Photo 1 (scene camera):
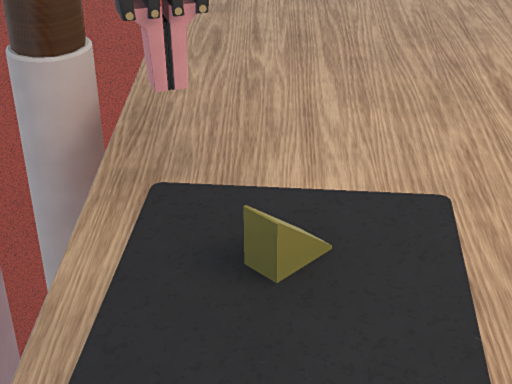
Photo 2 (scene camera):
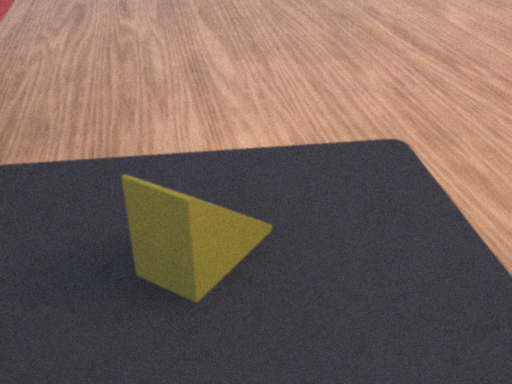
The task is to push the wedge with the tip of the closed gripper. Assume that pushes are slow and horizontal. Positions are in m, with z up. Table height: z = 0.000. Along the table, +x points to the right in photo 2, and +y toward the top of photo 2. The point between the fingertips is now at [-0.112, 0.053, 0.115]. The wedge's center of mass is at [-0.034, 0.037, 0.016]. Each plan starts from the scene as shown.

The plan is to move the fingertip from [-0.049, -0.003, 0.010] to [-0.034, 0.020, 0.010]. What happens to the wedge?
It slides, and turns counterclockwise by about 15° (seen from above).

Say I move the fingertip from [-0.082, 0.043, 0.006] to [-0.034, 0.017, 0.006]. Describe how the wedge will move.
It slides, and turns counterclockwise by about 60° (seen from above).

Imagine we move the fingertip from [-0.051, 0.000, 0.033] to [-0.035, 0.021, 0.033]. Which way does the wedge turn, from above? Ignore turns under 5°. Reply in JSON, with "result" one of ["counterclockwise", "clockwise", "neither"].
{"result": "counterclockwise"}
